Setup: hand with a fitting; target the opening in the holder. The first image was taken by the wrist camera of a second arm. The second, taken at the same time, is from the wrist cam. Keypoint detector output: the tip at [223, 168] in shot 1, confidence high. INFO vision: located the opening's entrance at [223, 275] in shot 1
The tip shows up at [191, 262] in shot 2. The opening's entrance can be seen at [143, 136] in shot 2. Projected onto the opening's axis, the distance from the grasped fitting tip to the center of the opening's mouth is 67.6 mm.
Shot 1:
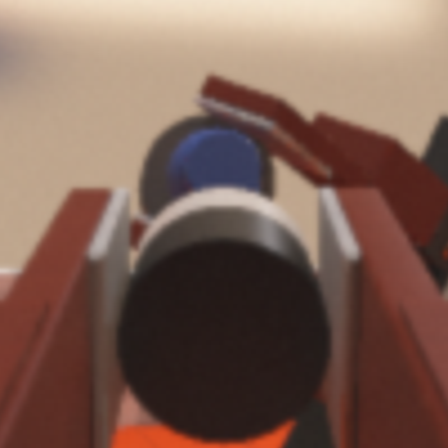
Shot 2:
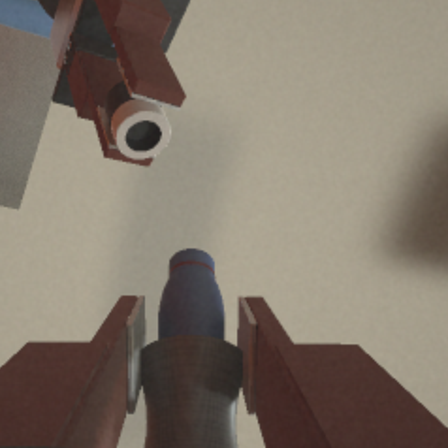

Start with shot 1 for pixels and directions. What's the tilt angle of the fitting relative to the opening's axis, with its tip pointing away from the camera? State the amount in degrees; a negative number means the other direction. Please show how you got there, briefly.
Tip at [223, 168]
50 mm back along its center line: [204, 185]
If it were straight, that would be at [223, 124]
The difference has a component of 59.1 px further from the camera
At about 4.17 px/mm, that's 59.1 / 4.17 = 14.2 mm
Its tail end leans asin(14.2 / 50) = 16° that way, so its tip points nearer to the camera
Final answer: -16
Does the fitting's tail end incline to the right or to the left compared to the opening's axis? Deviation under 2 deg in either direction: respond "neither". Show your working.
Tip at [223, 168]
50 mm back along its center line: [204, 185]
If it were straight, that would be at [223, 124]
The difference has a component of 19.7 px to the left
At about 4.24 px/mm, that's 19.7 / 4.24 = 4.6 mm
Its tail end leans asin(4.6 / 50) = 5° that way, so its tip points to the right
Final answer: Left
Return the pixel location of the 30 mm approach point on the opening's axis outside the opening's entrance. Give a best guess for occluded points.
[223, 218]
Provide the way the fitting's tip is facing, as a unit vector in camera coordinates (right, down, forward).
[0.09, -0.15, -0.98]
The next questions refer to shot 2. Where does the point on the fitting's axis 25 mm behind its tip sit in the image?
[191, 328]
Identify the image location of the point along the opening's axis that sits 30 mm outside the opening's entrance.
[162, 185]
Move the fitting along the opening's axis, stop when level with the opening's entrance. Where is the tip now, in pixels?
[143, 136]
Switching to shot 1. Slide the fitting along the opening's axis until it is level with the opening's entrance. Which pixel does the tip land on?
[223, 275]
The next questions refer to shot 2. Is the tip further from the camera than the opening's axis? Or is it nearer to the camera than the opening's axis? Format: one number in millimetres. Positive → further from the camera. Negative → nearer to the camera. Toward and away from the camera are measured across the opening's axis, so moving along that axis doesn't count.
0.0
